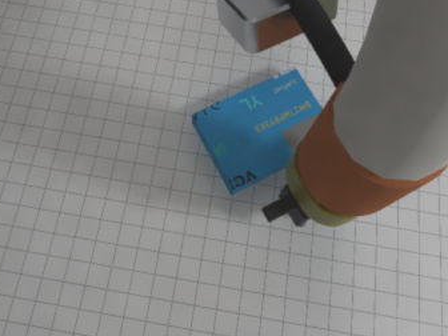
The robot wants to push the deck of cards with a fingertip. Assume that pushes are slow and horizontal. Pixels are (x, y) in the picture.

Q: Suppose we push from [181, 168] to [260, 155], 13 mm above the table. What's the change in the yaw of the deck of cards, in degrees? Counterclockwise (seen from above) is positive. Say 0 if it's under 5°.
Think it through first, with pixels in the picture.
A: In the picture, it goes mostly right.
The center of mass is at [263, 129].
The push's line passes below the center of mass.
Pushing right, below the center of mass, turns it counterclockwise.
Answer: 11
